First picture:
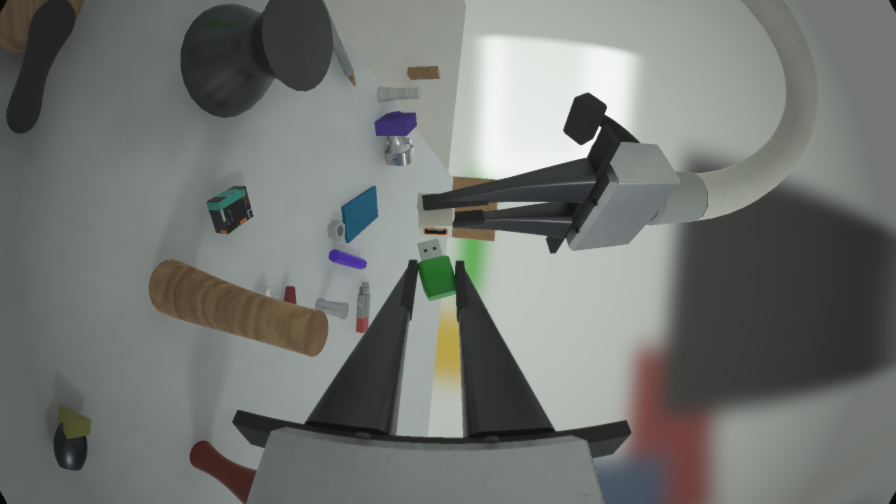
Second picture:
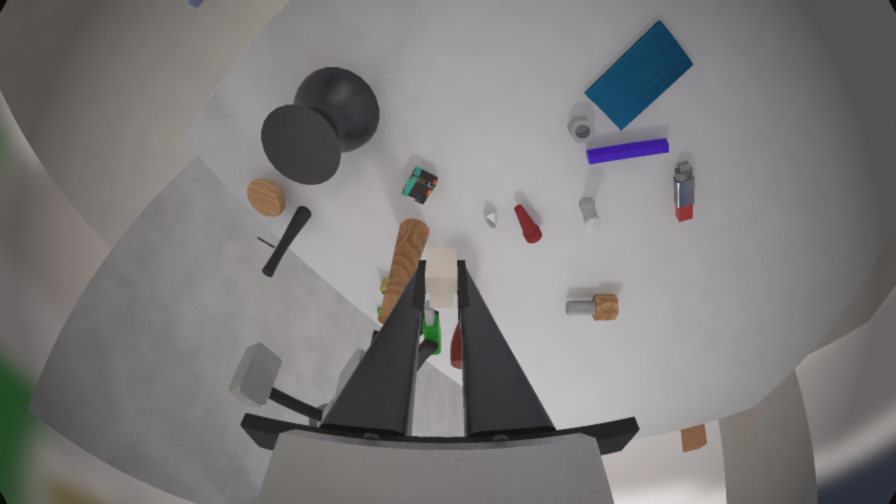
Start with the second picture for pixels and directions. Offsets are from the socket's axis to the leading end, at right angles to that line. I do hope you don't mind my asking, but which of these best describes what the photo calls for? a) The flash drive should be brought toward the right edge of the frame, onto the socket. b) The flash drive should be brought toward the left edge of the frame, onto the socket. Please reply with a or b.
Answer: a
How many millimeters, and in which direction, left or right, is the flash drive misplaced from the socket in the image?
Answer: 8 mm, left
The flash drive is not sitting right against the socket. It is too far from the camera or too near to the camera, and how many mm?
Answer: Too far from the camera, by 5 mm.
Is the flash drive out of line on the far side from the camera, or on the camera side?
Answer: On the far side from the camera, 5 mm.
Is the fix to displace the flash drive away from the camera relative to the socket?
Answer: No
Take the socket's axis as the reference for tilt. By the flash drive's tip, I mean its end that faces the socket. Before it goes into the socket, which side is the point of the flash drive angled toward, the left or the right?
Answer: It's angled toward the left.
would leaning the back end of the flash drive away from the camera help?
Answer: yes
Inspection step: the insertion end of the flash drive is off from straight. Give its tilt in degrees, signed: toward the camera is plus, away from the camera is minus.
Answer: -17°
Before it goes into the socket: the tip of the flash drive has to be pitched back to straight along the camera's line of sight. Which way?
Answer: Toward the lens
